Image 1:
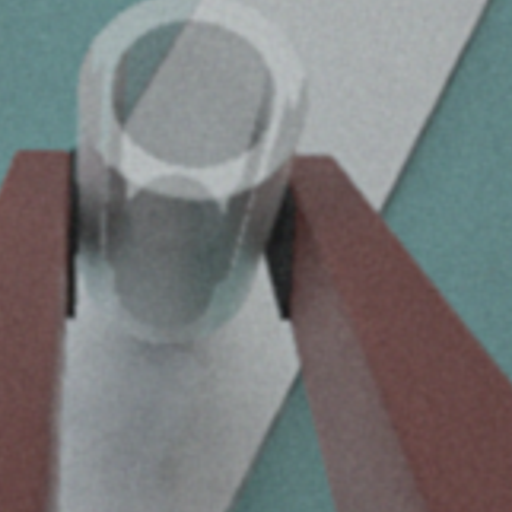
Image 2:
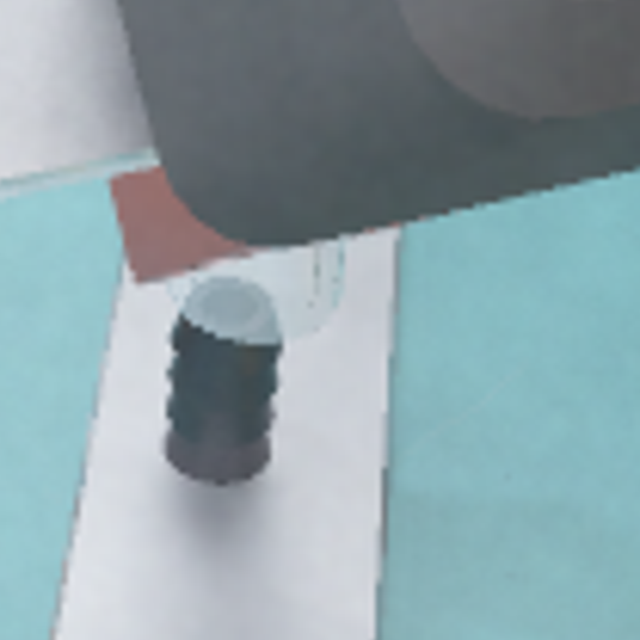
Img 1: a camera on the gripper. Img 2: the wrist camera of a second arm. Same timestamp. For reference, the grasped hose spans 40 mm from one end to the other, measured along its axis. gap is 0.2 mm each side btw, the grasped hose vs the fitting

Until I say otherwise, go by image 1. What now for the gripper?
Shift the grasped hose 9 mm farther from the camera. Then guide it straight on.
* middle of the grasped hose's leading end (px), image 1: (167, 258)
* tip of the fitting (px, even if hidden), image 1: (175, 215)
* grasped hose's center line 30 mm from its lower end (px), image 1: (185, 142)
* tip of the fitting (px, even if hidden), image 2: (229, 305)
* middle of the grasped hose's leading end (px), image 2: (254, 290)
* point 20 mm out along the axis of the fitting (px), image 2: (241, 164)
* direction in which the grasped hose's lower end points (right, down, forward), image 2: [-0.04, 0.77, 0.64]
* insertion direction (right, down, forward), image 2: [-0.04, 0.77, 0.64]
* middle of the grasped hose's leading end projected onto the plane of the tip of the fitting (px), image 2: (248, 353)
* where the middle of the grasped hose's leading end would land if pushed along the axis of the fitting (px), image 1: (163, 286)
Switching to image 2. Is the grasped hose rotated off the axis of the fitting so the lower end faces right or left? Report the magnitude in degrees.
0°
